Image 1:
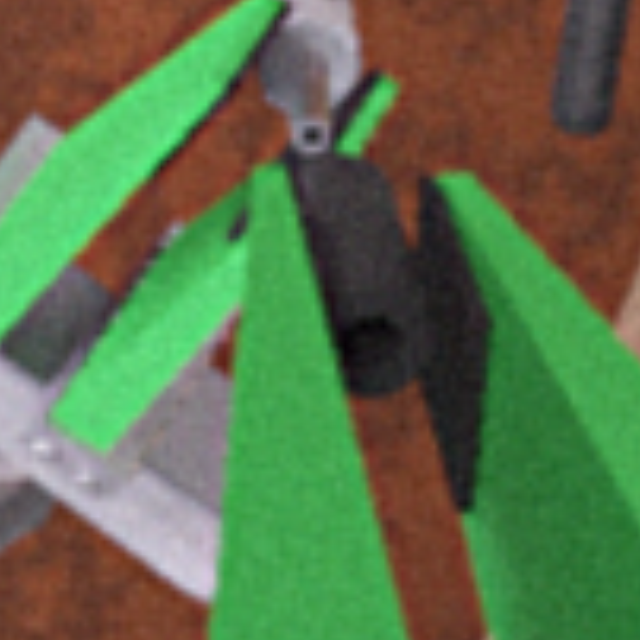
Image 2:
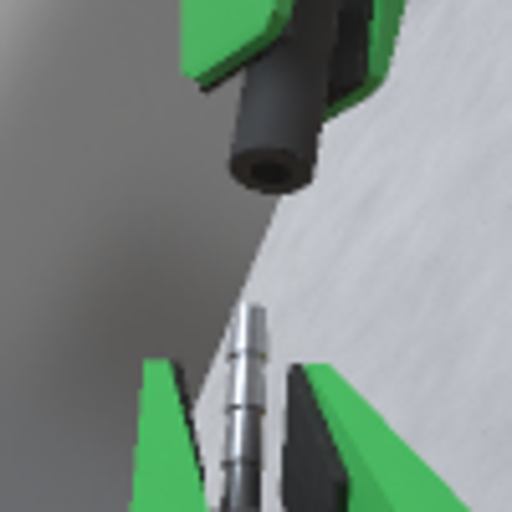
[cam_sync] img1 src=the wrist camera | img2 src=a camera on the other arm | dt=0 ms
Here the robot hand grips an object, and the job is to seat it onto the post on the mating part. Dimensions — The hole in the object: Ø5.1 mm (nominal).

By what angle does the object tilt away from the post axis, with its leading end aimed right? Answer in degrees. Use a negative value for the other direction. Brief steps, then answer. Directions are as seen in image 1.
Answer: Leading end at (339, 201)
20 mm back along its center line: (361, 302)
If it were straight, that would be at (346, 285)
The difference has a component of 13.8 px right
At about 12.03 px/mm, that's 13.8 / 12.03 = 1.1 mm
Its tail end leans asin(1.1 / 20) = 3° that way, so its leading end points left
Answer: -3

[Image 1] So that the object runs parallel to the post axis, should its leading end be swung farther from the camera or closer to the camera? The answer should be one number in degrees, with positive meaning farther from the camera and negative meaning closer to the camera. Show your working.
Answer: If it were straight, the object would be seen about 21° from end-on
It's seen about 26° from end-on
Its tail end leans 26 - 21 = 5° farther from the camera, so its leading end points closer to the camera
Answer: +5

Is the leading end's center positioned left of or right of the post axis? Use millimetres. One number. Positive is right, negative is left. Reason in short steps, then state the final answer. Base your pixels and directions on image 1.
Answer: Leading end at (339, 201), post at (311, 136)
Gap along the axis ≈ 19.4 mm
Pushed straight on, it lands at (333, 136)
Its miss has a component of 22.1 px right
Scale that way ≈ 9.64 px/mm
Offset = 22.1 / 9.64 = 2.3 mm
Answer: +2.3

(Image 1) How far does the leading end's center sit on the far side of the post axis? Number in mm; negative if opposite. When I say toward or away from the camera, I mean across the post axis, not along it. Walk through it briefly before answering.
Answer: Image 1: leading end at (339, 201), post at (311, 136)
Image 2: leading end at (270, 173), post at (249, 310)
Let g be the gap along the axis, d the offset away from image 1's camera, and s the offset to the right in image 1
s ≈ 2.3 mm
In image 1 it looks 6.3 mm out along the axis: 0.32 g + 0.95 d - 0.02 s = 6.3
In image 2 it looks 16.4 mm out along the axis: 0.88 g + 0.32 d - 0.34 s = 16.4
Solving: g = 19.5 mm, d = 0.1 mm
Answer: +0.1
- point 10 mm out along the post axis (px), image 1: (313, 167)
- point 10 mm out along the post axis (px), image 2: (253, 234)
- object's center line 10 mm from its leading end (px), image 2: (282, 103)
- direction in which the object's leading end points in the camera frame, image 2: [-0.20, 0.89, -0.40]
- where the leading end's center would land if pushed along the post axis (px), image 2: (265, 317)

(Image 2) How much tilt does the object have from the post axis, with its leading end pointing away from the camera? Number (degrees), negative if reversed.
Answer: +1

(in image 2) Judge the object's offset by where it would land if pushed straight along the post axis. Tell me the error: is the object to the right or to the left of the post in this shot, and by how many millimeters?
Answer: To the right, 1.7 millimeters

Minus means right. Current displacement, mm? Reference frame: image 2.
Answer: -1.7 mm
